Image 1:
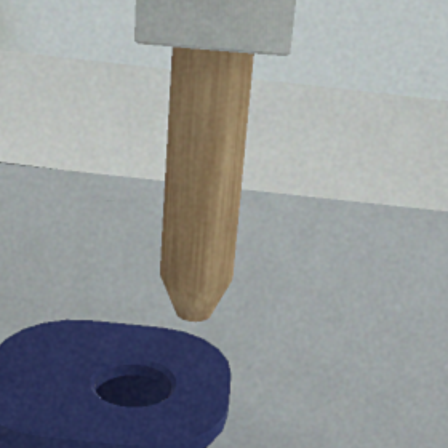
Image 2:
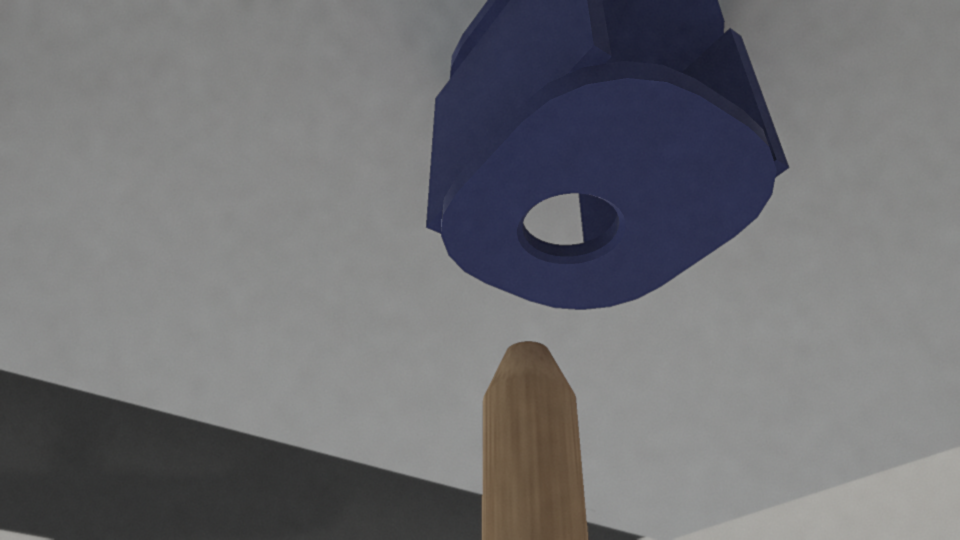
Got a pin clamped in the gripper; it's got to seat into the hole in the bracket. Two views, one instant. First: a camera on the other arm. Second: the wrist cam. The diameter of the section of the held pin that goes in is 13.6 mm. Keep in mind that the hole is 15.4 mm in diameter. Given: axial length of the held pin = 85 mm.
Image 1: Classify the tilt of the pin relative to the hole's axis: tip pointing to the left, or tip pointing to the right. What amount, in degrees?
0.4 deg right
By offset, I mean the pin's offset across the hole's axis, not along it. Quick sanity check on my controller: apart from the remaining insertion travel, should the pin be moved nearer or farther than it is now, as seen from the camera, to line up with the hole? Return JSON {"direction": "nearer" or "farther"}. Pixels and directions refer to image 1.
{"direction": "farther"}
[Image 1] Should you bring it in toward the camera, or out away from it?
Out away from it
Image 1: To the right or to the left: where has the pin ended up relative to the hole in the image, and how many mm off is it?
To the right, 10.7 mm
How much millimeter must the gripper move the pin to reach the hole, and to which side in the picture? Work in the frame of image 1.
10.7 mm to the left
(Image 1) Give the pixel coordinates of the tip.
(193, 313)
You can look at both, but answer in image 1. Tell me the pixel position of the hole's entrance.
(133, 381)
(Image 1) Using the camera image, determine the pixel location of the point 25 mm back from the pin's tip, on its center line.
(202, 189)
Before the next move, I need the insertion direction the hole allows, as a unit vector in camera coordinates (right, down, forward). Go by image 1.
[-0.09, 0.92, 0.37]
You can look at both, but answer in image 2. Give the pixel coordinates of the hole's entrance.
(571, 231)
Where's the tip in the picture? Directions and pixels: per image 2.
(527, 352)
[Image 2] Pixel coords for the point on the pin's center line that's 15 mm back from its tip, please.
(531, 444)
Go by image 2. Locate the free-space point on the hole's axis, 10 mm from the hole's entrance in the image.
(575, 281)
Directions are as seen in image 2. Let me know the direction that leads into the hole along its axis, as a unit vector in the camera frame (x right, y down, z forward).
[0.01, -0.79, 0.61]
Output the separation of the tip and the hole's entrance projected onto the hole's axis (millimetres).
17.4
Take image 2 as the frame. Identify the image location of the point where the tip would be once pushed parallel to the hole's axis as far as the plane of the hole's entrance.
(524, 263)
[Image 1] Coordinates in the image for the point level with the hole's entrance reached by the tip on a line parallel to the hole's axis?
(187, 390)
